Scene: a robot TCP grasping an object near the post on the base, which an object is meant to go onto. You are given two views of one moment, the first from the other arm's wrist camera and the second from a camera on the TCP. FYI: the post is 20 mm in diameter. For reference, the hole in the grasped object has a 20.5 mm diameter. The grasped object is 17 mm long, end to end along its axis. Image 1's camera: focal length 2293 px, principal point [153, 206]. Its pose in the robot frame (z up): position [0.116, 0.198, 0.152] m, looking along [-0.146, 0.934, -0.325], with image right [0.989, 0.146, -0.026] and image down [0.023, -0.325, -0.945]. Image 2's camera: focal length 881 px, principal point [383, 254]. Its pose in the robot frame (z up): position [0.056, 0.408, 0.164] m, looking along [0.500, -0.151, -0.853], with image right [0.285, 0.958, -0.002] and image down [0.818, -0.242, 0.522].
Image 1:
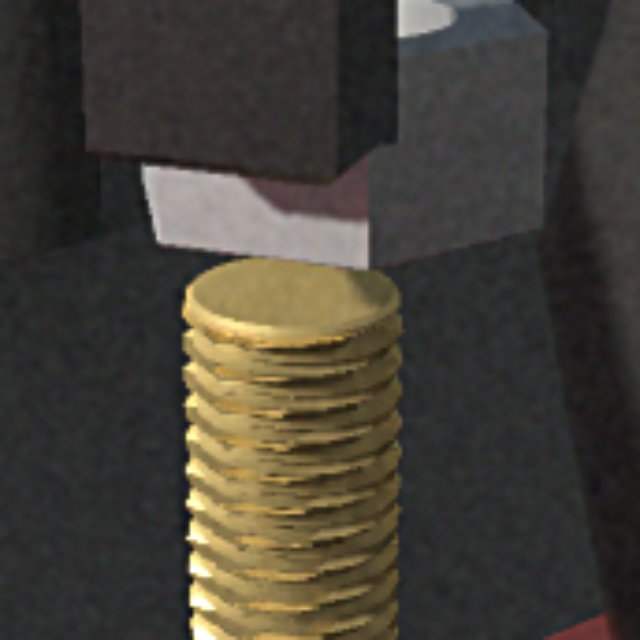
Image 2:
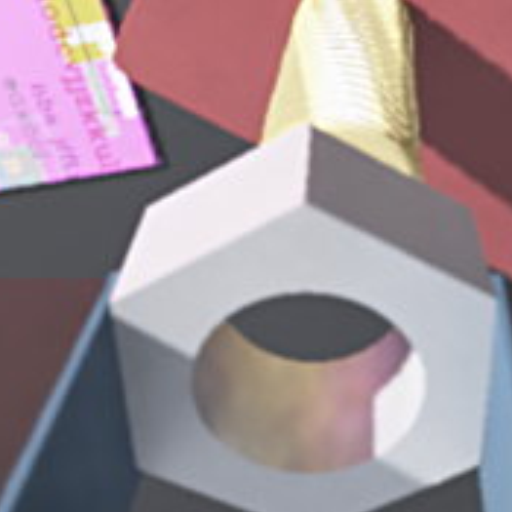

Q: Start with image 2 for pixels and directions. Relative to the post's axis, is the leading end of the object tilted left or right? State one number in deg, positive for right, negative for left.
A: -2
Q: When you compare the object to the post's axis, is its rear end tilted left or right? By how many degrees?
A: 2 degrees right
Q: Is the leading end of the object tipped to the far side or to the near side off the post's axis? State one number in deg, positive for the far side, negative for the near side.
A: +1
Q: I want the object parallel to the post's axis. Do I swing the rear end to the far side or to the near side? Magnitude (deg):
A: 1 degree to the far side
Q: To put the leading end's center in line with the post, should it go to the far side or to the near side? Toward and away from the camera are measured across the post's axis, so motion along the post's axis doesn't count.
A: near side
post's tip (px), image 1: [292, 289]
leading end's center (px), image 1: [335, 207]
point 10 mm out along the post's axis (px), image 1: [291, 184]
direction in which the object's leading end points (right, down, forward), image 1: [0.02, 0.96, 0.28]
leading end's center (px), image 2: [313, 285]
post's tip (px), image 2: [336, 203]
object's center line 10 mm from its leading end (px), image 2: [310, 341]
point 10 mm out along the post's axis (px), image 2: [331, 249]
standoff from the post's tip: 9.1 mm
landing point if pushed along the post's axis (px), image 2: [318, 241]
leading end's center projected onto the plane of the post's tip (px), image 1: [335, 304]
